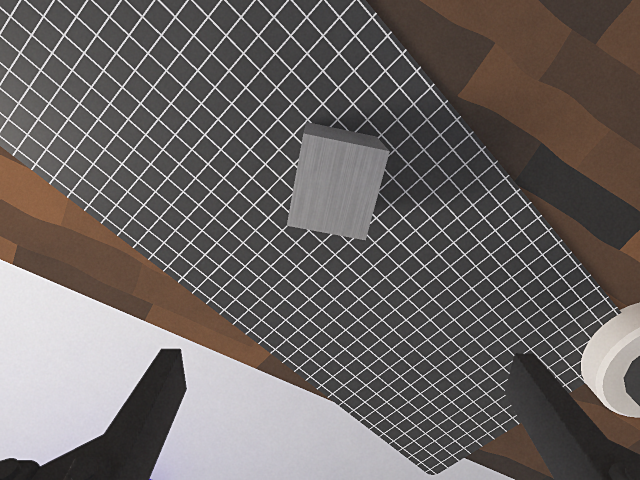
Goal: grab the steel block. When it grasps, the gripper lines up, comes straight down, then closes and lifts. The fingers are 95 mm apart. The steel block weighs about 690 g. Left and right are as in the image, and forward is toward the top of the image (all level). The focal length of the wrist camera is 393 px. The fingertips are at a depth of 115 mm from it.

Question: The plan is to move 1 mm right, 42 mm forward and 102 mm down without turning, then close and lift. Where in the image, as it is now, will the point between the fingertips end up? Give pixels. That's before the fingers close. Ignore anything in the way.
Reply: (337, 156)

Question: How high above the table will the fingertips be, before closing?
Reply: 40 mm

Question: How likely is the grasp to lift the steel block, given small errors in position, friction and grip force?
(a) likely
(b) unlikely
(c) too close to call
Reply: c
